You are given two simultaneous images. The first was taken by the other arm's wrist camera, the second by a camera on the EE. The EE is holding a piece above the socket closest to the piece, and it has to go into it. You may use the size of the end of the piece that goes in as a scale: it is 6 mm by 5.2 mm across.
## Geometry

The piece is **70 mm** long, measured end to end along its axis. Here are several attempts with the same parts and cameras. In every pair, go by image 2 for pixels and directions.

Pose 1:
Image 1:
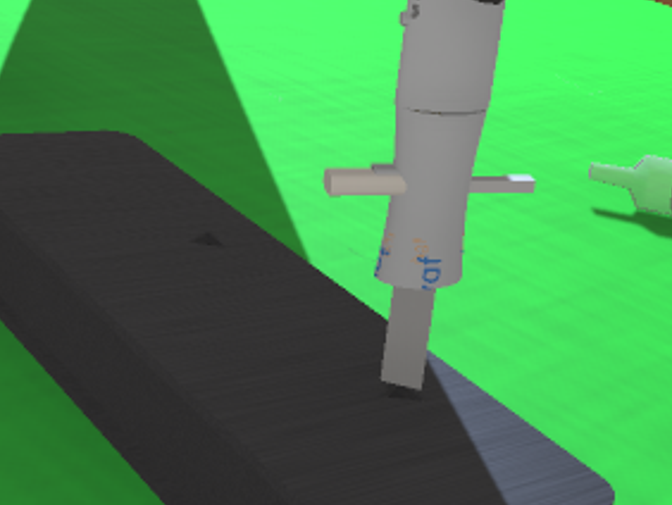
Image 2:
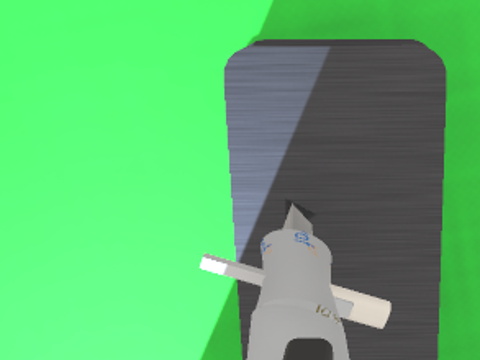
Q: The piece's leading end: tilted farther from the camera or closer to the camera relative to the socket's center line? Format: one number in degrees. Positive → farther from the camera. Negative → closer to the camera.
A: 2

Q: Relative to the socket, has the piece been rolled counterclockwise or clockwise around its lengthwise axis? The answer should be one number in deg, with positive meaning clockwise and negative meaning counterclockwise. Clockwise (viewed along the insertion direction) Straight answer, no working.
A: 22

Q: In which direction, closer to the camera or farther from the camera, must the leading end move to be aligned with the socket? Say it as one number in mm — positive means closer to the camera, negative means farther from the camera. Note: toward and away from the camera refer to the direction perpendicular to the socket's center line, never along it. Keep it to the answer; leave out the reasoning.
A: 0.1

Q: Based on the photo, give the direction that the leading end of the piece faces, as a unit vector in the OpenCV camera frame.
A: [-0.13, -0.27, 0.95]

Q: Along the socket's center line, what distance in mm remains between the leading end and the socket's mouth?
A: 1.8 mm

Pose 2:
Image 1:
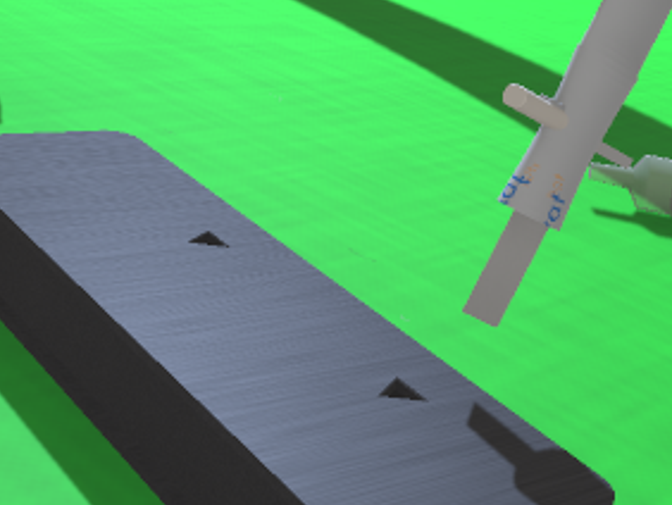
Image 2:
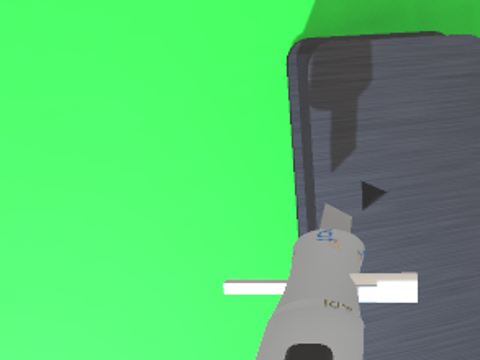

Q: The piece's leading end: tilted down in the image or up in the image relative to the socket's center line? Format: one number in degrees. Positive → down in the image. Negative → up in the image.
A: -1

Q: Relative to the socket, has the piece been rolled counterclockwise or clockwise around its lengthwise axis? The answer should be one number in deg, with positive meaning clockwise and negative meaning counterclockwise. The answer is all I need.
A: 1

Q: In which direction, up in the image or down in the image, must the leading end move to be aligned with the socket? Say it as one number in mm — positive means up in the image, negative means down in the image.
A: 0.3

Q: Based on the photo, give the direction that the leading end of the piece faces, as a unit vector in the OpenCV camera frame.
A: [0.00, -0.28, 0.96]

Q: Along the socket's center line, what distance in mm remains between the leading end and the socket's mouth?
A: 10.2 mm
